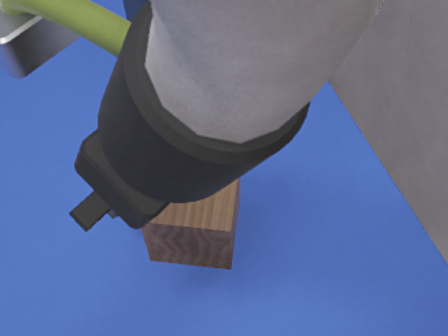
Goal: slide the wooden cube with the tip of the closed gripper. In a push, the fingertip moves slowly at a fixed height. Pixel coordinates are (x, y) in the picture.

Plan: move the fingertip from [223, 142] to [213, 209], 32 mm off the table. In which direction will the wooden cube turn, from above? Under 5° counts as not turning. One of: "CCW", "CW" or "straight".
CW

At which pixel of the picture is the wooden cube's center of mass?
[194, 209]
